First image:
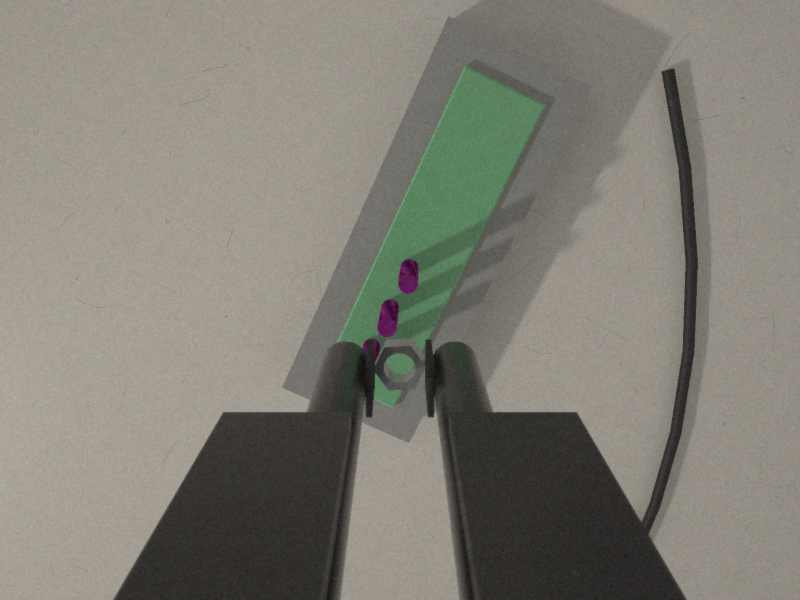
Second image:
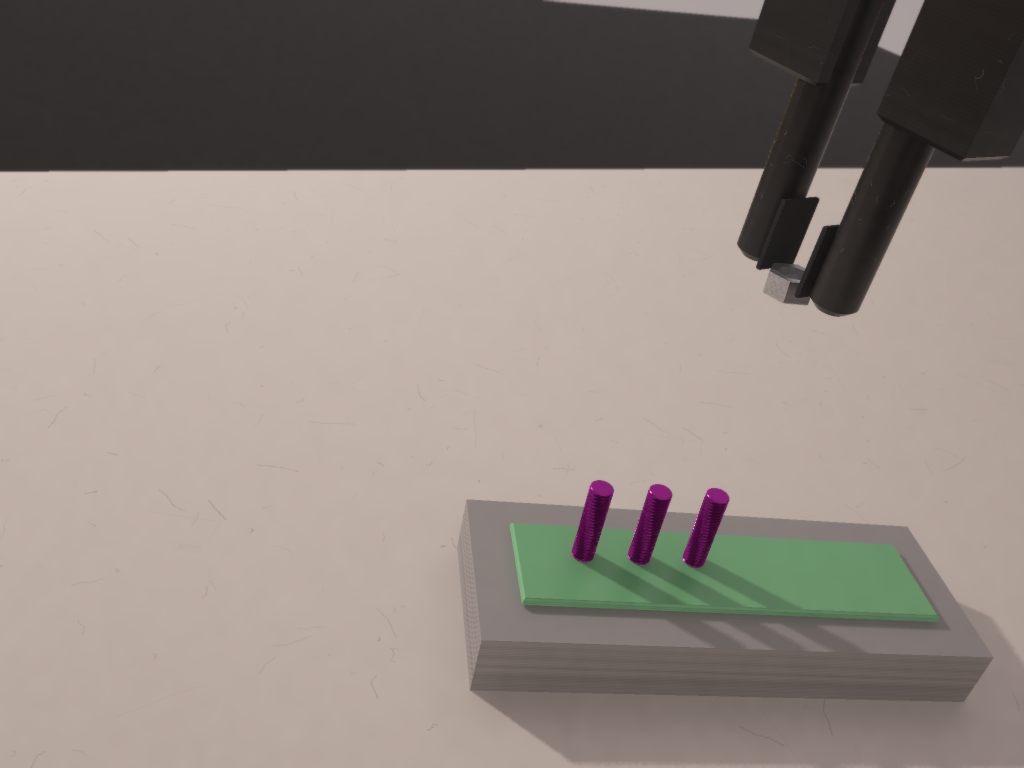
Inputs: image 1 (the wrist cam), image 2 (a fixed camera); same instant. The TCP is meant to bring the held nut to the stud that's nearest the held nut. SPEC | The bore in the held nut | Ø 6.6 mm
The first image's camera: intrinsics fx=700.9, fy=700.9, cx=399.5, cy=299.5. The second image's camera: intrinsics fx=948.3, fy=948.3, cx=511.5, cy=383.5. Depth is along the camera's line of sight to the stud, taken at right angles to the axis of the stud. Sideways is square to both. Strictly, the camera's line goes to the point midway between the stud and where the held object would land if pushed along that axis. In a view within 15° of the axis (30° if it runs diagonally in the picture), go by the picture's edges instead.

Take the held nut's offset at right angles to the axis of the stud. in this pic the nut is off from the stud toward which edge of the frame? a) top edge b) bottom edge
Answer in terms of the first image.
b

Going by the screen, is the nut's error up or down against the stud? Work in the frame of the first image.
The error is down on the screen.

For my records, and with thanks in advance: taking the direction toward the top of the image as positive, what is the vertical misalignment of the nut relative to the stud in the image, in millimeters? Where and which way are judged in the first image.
-2.4 mm

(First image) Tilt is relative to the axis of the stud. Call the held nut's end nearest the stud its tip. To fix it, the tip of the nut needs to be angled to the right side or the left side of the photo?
It needs to be angled to the left side.

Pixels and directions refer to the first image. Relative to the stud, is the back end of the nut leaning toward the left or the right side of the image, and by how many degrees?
Toward the left side, 3 degrees
